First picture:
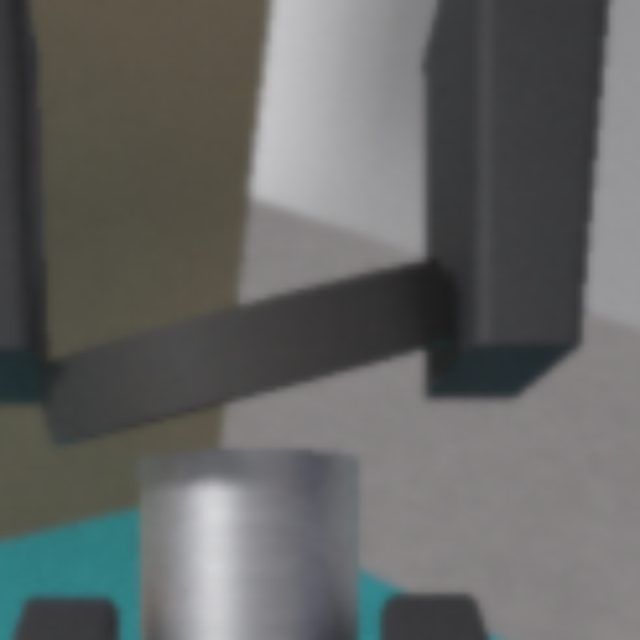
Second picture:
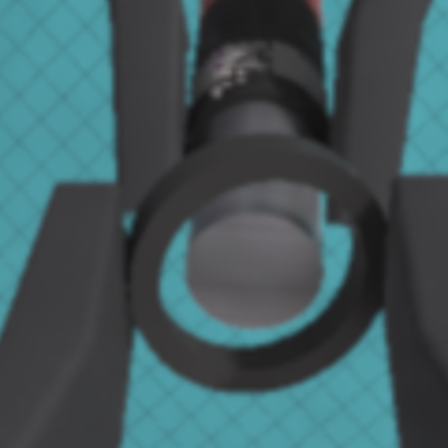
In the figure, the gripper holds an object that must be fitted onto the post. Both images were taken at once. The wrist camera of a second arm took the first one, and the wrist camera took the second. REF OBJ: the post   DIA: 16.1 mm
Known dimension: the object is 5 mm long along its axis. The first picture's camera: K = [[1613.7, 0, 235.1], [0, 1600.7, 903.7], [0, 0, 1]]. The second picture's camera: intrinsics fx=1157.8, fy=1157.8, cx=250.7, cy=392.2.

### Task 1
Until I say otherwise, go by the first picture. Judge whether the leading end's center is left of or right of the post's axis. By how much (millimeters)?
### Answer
0 mm
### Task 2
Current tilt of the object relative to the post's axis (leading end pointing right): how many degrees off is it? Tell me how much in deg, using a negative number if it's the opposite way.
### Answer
14
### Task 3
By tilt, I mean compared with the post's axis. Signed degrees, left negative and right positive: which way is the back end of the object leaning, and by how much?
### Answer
-14°
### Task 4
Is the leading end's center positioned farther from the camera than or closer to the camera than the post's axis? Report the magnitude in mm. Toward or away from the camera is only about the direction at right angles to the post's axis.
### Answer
closer, 5 mm
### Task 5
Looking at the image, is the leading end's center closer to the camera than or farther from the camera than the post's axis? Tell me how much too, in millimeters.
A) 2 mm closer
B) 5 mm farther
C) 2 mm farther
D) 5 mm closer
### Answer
D
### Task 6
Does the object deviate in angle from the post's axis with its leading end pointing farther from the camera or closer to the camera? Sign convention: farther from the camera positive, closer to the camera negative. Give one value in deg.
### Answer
8
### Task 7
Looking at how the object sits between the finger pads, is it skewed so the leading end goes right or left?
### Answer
right
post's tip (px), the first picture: [248, 460]
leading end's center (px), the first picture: [252, 394]
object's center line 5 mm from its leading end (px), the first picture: [234, 321]
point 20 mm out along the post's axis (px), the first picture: [247, 170]
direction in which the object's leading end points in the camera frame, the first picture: [0.25, 0.92, 0.30]
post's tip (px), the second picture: [253, 274]
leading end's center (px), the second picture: [252, 257]
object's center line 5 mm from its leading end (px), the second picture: [263, 278]
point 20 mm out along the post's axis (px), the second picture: [251, 387]
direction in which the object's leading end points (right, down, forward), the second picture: [-0.23, -0.54, 0.81]
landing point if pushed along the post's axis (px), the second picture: [253, 237]
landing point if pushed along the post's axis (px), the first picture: [252, 453]
